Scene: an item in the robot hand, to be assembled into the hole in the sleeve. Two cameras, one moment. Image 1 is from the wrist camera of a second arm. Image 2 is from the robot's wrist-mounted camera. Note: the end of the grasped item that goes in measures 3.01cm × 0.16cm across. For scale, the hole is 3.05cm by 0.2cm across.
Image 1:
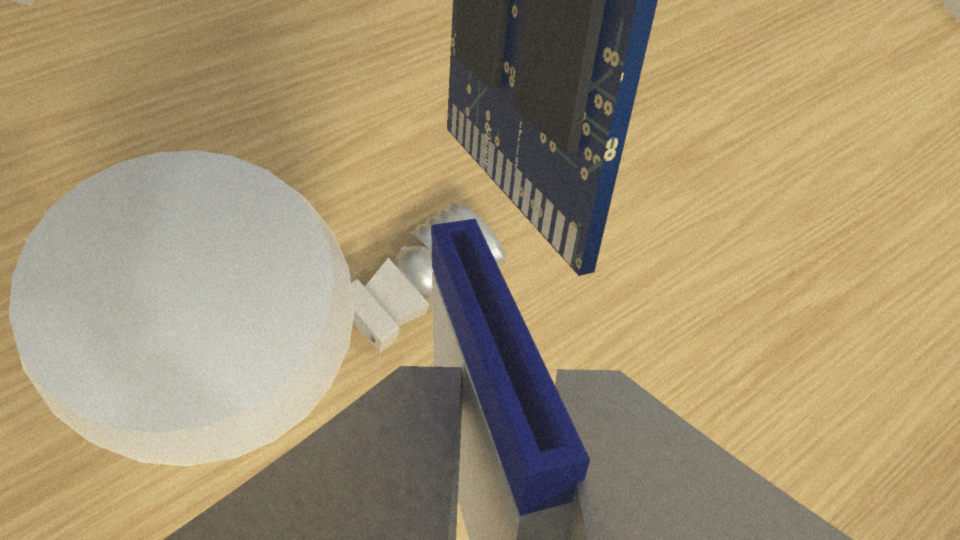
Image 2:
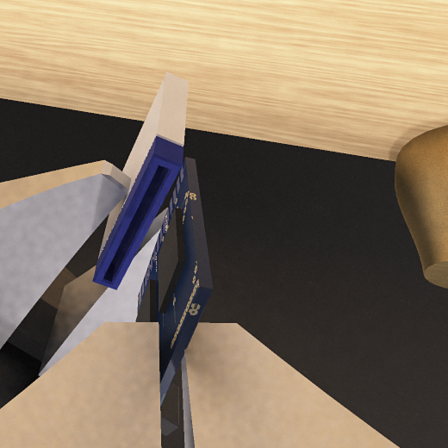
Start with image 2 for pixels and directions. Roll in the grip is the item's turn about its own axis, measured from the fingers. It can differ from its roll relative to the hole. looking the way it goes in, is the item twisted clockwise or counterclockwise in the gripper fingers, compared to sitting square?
clockwise
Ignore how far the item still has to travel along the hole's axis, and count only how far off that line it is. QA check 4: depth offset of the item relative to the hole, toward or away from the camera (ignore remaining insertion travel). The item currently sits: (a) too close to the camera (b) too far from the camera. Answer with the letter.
a
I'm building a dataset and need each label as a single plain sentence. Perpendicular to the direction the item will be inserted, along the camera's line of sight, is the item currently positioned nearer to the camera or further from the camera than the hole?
It is positioned nearer to the camera.
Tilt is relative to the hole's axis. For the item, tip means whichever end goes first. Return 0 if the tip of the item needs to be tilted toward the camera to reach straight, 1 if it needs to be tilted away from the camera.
0
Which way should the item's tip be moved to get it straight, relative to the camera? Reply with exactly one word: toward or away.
toward
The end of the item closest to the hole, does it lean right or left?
It leans left.
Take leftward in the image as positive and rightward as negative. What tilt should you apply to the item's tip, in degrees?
-4°
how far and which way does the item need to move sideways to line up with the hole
5.7 mm left
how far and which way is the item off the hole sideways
5.7 mm right
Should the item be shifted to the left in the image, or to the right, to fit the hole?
It should be shifted to the left.
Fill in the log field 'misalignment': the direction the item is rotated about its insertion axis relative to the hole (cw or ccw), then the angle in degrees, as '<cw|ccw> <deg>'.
ccw 7
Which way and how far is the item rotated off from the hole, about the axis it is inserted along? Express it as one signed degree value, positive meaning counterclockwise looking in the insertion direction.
+7°
